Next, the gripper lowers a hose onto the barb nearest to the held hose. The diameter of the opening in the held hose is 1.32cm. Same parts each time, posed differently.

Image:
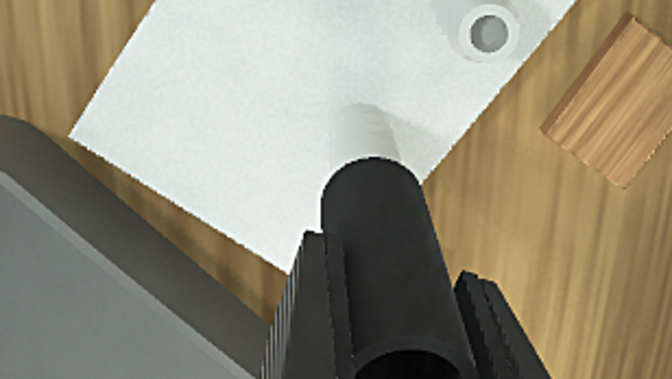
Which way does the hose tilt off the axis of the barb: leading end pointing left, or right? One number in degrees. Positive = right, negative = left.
0.0
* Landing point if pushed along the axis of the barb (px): x=368, y=180
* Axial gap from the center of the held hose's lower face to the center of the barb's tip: 9.9 mm

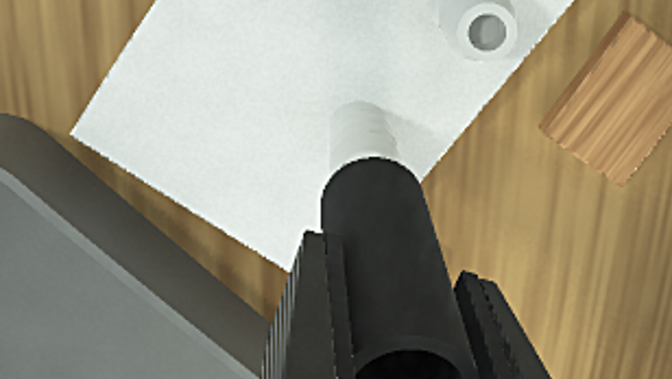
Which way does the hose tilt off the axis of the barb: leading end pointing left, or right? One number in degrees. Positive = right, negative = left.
0.0
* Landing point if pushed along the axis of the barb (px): x=367, y=177
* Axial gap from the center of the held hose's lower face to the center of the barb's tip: 11.1 mm

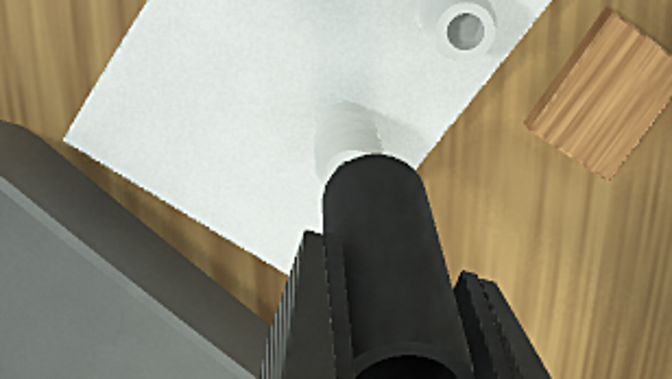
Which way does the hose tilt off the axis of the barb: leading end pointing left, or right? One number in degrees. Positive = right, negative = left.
0.8
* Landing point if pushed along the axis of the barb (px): x=368, y=167
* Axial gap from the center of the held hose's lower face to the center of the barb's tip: 14.2 mm
